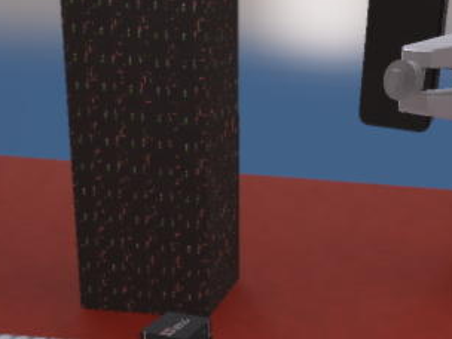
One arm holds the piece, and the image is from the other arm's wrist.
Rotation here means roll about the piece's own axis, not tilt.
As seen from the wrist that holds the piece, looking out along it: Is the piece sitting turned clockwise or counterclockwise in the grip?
counterclockwise

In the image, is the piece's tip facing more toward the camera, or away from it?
toward
